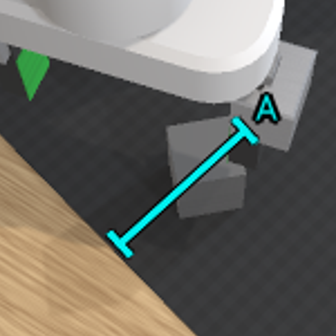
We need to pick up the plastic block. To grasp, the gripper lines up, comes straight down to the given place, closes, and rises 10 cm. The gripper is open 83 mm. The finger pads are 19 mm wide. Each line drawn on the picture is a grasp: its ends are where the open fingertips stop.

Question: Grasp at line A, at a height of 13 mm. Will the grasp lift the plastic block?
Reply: Yes.
